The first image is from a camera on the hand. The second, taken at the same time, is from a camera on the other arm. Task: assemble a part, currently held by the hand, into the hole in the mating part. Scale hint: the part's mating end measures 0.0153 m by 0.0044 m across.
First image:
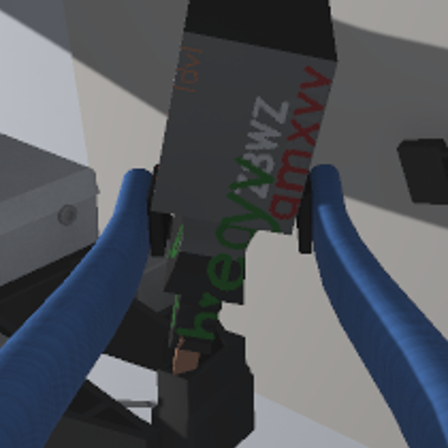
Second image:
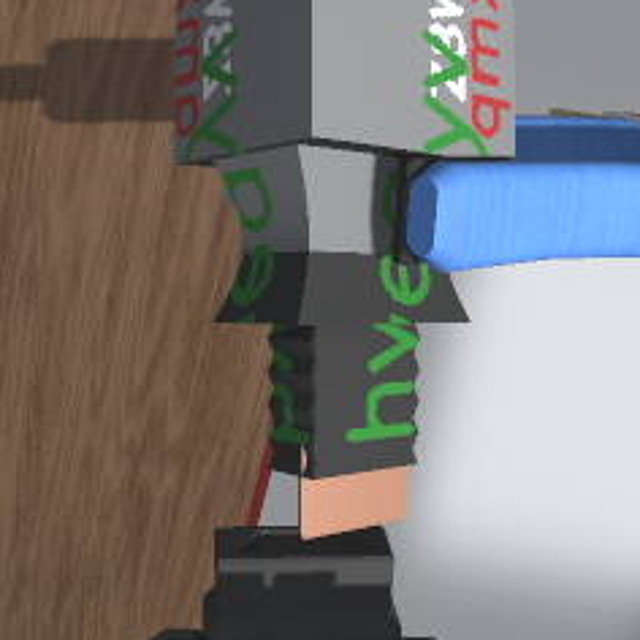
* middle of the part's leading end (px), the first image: [186, 351]
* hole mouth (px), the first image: [202, 352]
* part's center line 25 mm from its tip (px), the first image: [209, 245]
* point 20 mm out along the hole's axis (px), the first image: [198, 260]
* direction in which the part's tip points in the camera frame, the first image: [-0.22, 0.84, 0.50]
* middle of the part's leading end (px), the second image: [343, 525]
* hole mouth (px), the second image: [303, 541]
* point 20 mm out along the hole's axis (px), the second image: [310, 369]
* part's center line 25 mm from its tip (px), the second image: [345, 294]
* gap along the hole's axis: 2 mm
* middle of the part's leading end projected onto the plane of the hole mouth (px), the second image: [342, 542]
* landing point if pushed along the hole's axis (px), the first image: [186, 361]

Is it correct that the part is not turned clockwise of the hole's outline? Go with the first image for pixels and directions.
Yes

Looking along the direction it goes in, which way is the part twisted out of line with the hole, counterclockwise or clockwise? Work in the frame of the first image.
It's twisted 33° counterclockwise out of line.

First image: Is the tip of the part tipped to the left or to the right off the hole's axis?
left

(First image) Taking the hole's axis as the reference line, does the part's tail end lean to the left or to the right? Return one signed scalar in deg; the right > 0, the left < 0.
12

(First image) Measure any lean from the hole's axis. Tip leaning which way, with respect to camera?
Away from the camera.

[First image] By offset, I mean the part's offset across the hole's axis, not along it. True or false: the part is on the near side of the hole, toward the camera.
True

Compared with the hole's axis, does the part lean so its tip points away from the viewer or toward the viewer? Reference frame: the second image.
toward

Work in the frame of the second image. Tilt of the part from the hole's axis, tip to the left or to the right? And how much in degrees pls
2 degrees right

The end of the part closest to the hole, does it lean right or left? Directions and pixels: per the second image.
It leans right.
